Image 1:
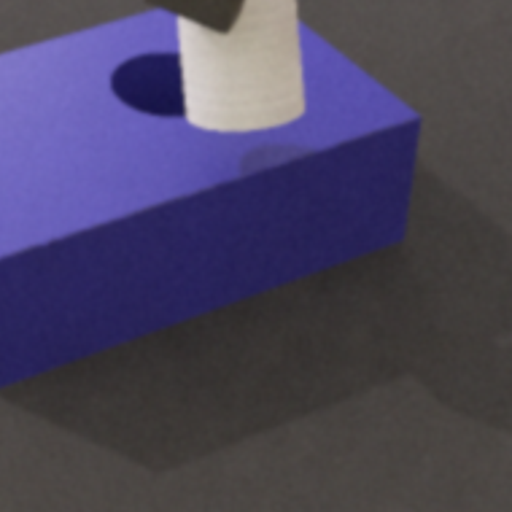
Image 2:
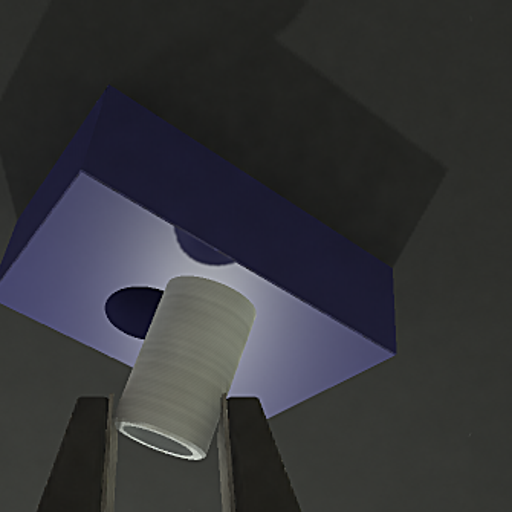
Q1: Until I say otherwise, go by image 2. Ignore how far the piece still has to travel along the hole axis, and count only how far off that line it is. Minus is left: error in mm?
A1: 12 mm

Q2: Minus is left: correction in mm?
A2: -12 mm

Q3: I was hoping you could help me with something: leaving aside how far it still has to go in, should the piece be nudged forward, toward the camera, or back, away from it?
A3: back

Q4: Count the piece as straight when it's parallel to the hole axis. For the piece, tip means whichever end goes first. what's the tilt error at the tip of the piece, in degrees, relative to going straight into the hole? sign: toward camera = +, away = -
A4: +16°

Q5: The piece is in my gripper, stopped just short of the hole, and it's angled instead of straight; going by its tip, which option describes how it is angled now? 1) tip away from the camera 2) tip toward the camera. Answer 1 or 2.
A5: 2

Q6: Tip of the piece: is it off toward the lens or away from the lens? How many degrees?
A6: Toward the lens, 16°

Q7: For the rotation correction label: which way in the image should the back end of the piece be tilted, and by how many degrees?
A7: Right, 11°
